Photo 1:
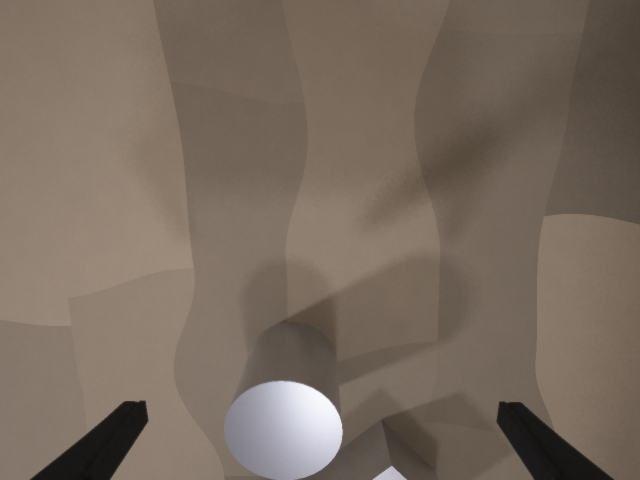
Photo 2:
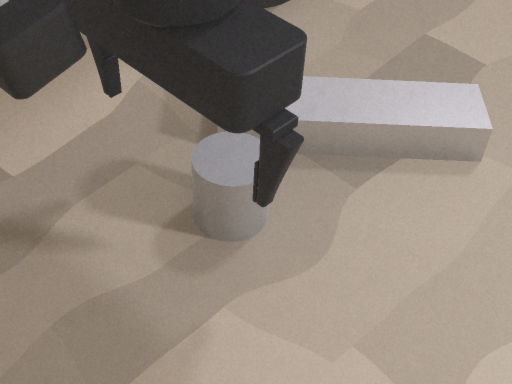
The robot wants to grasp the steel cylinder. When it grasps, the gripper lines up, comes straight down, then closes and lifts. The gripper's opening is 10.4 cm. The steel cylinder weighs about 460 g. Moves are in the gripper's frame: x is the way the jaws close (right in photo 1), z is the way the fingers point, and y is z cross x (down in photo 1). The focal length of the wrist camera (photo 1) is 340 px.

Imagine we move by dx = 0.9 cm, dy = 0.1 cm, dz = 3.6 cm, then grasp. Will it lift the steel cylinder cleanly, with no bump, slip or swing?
No.

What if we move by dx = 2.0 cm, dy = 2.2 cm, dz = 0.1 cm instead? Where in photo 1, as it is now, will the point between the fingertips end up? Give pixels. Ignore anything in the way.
(385, 466)

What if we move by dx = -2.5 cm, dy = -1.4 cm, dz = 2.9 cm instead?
(253, 321)
